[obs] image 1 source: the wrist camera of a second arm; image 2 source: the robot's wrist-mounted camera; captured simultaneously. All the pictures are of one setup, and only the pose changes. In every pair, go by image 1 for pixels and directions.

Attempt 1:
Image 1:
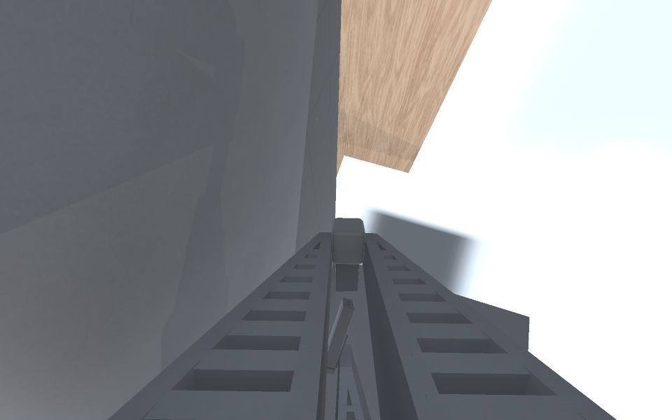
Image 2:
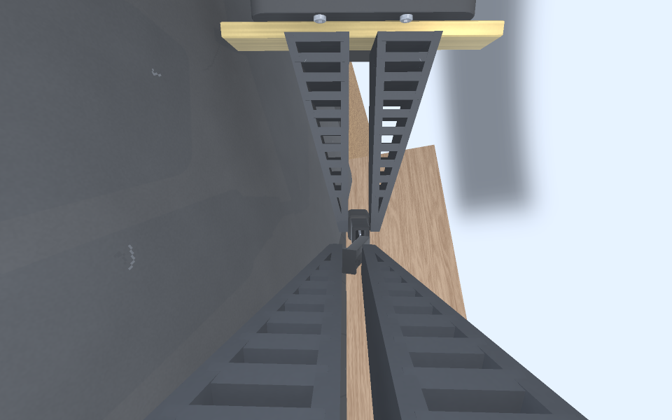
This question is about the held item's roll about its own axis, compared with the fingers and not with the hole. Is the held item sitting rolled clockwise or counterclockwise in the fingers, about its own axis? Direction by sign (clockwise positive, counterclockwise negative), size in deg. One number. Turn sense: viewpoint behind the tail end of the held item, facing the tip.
1

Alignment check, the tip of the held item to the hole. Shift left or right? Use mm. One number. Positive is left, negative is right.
1.1

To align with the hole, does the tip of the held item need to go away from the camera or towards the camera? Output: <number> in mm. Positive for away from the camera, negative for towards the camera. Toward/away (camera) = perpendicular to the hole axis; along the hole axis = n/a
0.4

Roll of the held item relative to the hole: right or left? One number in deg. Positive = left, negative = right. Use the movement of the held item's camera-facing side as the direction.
-1

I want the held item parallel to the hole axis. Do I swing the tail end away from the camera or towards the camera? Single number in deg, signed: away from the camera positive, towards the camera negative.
11

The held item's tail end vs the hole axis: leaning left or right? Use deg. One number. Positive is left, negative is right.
16

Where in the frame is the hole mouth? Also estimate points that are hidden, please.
(346, 283)

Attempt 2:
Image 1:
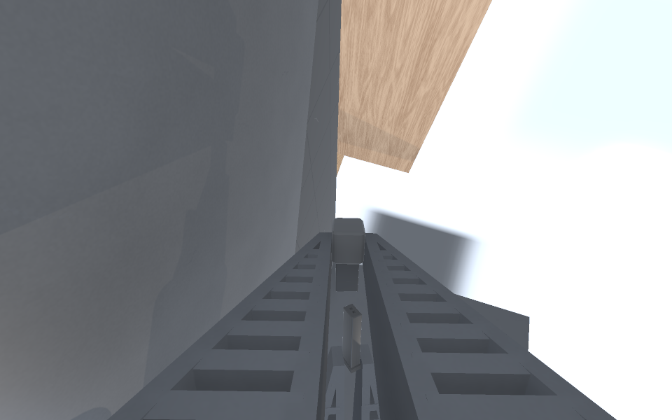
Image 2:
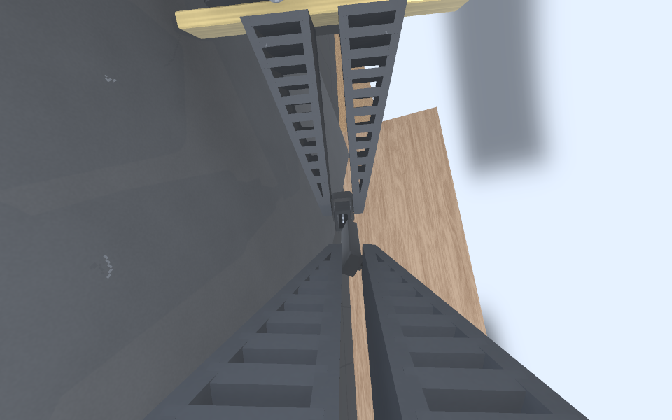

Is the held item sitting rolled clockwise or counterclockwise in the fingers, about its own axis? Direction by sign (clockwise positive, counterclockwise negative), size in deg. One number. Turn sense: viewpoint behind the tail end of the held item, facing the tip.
24

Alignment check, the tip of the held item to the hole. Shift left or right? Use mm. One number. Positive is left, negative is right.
2.7

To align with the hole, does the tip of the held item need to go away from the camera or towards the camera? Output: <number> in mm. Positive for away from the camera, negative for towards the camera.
1.6

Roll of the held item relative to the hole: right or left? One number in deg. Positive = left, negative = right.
-30

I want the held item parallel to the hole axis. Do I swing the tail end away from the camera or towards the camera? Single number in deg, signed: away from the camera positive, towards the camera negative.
-2

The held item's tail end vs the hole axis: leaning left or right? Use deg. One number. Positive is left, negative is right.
-1

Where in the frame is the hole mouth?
(346, 283)

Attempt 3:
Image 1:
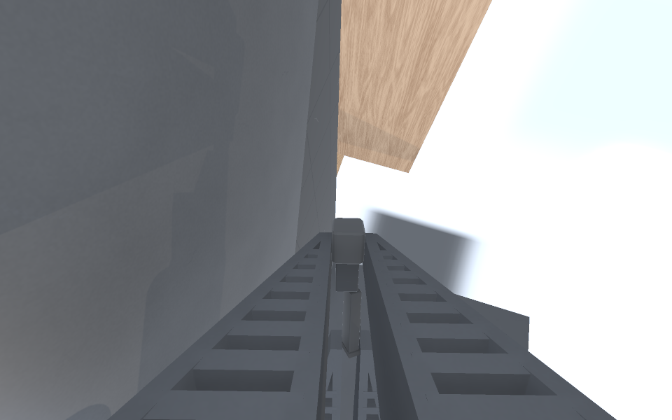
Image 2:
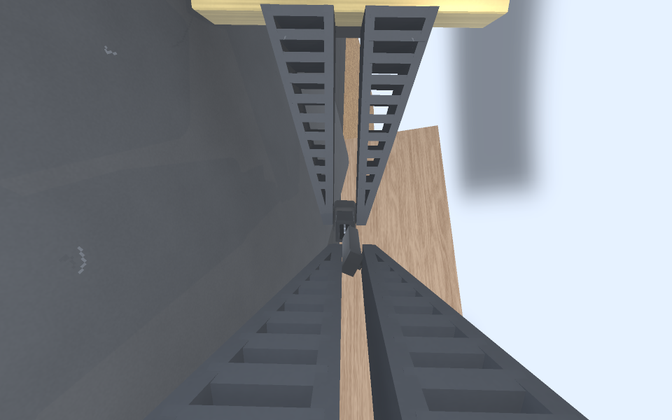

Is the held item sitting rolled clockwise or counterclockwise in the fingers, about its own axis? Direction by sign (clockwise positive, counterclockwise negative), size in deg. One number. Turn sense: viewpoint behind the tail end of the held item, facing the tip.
23

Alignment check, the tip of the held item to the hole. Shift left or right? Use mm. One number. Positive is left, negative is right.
2.4

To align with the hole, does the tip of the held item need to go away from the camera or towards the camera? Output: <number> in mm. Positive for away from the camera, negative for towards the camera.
-0.2

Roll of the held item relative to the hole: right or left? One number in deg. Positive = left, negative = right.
-23

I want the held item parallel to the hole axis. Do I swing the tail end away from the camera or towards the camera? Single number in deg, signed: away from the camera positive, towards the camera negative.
4

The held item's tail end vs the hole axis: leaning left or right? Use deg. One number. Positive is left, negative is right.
0

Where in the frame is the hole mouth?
(346, 283)

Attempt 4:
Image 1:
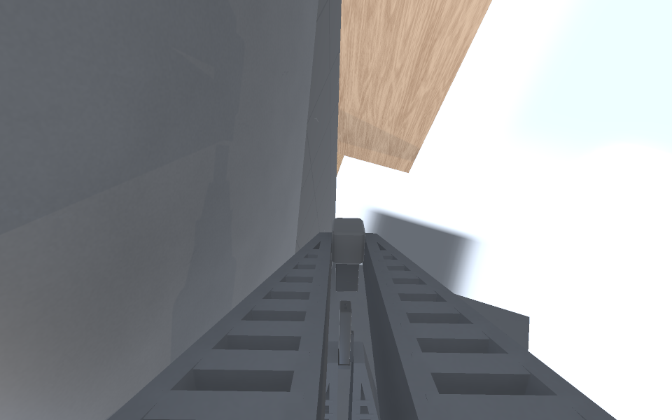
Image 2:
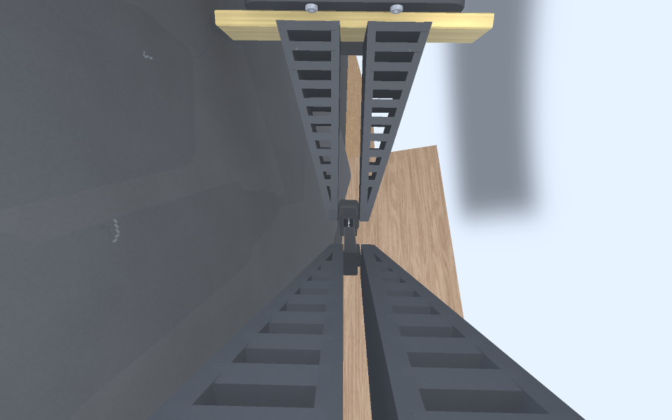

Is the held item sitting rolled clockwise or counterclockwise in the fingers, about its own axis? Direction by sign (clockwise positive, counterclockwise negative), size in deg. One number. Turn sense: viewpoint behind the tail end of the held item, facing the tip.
0

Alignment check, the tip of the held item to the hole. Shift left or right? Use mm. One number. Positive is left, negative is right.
0.0

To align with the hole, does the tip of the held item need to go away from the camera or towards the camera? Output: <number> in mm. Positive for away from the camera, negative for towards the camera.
0.0

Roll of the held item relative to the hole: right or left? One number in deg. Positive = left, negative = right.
0

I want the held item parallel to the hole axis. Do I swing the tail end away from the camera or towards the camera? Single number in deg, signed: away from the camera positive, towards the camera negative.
0

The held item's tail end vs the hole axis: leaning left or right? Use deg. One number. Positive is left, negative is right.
0

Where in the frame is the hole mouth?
(346, 283)

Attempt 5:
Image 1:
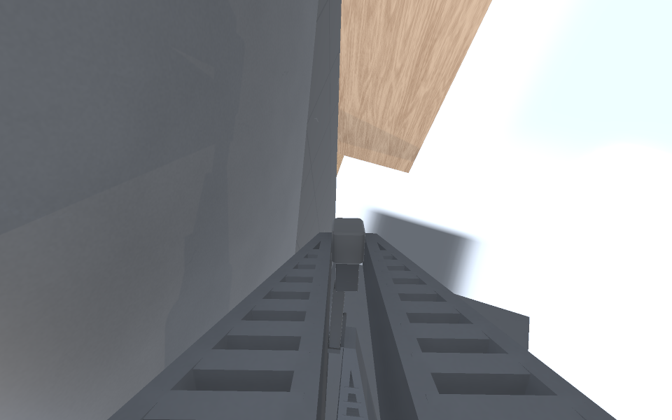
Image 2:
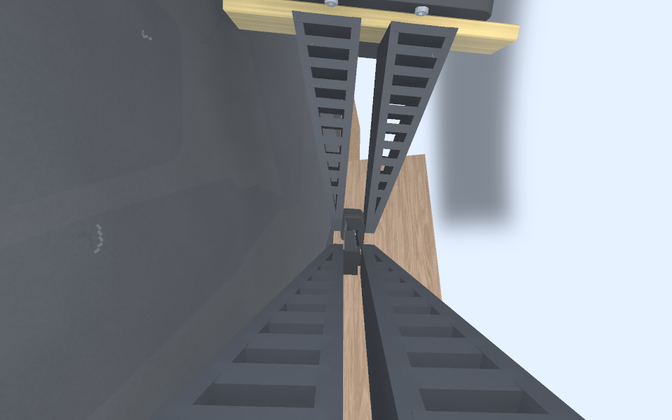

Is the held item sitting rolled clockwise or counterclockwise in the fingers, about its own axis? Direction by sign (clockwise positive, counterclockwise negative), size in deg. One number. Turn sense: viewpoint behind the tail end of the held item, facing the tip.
0

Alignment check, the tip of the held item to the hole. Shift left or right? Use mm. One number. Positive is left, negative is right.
-2.5

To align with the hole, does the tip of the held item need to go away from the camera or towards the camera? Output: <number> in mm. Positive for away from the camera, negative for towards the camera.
0.0

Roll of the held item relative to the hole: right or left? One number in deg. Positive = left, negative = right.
4

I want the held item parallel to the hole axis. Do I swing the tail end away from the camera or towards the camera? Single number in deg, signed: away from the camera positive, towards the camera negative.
4

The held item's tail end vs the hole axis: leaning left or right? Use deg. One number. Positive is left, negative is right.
3

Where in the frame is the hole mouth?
(346, 283)

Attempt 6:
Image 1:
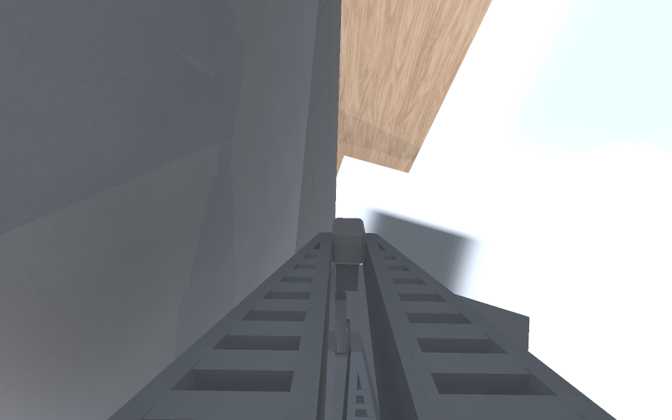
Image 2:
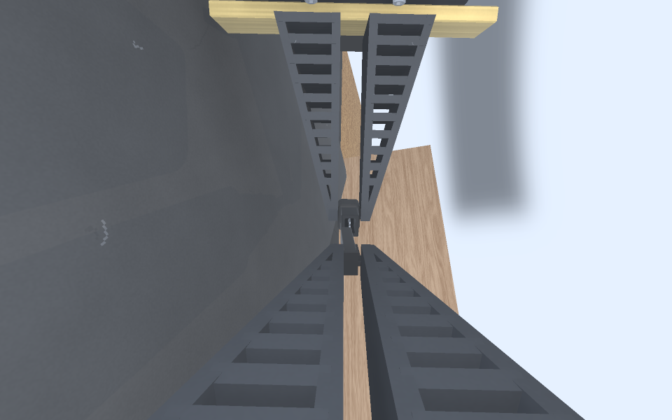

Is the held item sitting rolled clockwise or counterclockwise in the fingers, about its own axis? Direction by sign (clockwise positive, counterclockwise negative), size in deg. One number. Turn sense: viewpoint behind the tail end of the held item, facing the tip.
0

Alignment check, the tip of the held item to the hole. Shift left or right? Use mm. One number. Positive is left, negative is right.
-2.1

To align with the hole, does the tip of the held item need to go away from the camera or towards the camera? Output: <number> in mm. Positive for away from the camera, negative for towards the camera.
-1.6

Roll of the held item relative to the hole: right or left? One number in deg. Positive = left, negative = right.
0

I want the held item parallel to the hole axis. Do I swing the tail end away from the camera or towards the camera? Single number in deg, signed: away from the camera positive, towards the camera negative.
0

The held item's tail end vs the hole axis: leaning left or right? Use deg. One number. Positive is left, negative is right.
-2

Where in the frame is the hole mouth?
(346, 283)
